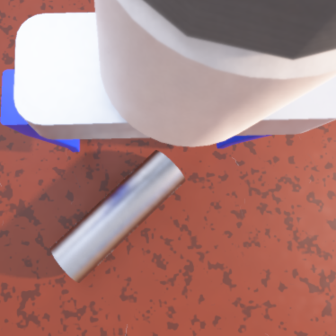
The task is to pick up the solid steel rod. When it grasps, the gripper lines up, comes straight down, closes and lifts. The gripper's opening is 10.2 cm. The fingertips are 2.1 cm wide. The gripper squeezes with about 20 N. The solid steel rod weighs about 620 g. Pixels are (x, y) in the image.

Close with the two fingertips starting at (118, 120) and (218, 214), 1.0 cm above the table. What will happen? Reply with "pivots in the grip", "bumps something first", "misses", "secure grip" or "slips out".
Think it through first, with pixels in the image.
Way in: clear.
The fingers overlap it by 2.1 cm from their tips.
Width at the pads: 3.1 cm
Once gripped, the pads press on it head-on.
Weight: about 620 g
Center of mass: (119, 213), 4.8 cm horizontally from the middle of where it's gripped
That's more twist than the pads can resist.
Answer: pivots in the grip
